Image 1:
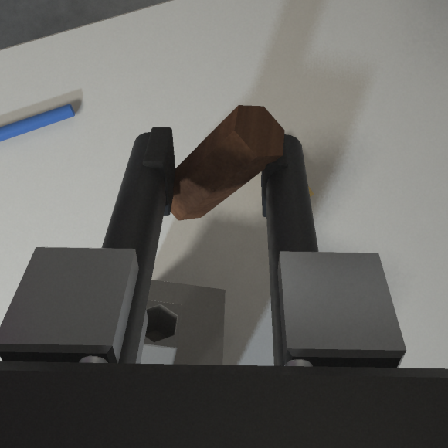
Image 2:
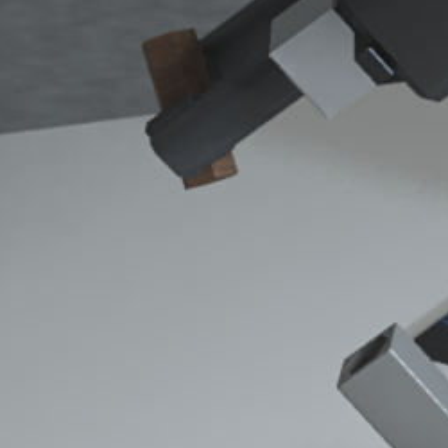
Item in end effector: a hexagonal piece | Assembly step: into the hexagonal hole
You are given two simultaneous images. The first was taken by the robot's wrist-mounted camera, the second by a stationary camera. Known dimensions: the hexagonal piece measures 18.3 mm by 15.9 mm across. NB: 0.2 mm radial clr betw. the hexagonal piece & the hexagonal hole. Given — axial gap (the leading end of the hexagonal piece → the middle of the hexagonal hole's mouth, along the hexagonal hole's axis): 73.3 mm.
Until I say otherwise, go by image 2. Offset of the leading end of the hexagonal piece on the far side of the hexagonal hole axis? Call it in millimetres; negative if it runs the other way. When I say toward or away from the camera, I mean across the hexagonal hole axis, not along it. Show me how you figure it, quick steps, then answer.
Image 2: tip at (211,181), hexagonal hole at (366,354)
Image 1: tip at (183,197), hexagonal hole at (157,322)
Let g be the gap along the axis, d the offset away from image 2's camera, and s the offset to the right in image 2
s ≈ 0.6 mm
In image 2 it looks 71.0 mm out along the axis: 0.96 g + 0.27 d = 71.0
In image 1 it looks 1.9 mm across the axis (right is positive): 0.92 d + 0.39 s = 1.9
Solving: g = 73.4 mm, d = 1.8 mm
Answer: 1.8
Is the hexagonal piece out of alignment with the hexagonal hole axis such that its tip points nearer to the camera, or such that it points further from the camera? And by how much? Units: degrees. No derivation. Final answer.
14° nearer
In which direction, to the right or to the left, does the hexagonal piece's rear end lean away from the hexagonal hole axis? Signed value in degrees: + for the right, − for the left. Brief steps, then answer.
Tip at (211,181)
30 mm back along its center line: (183,88)
If it were straight, that would be at (145,109)
The difference has a component of 42.0 px to the right
At about 3.29 px/mm, that's 42.0 / 3.29 = 12.8 mm
Its rear end leans asin(12.8 / 30) = 25° that way, so its tip points to the left
Answer: 25
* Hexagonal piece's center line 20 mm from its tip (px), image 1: (212,172)
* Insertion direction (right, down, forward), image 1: [-0.20, 0.78, 0.59]
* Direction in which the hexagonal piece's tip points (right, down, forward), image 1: [-0.54, 0.44, 0.72]
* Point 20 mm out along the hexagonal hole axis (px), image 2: (324,308)
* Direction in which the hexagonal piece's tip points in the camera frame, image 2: [0.30, 0.95, -0.05]
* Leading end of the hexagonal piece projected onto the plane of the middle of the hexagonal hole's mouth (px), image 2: (366,351)
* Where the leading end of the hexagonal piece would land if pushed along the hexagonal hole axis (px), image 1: (161,322)
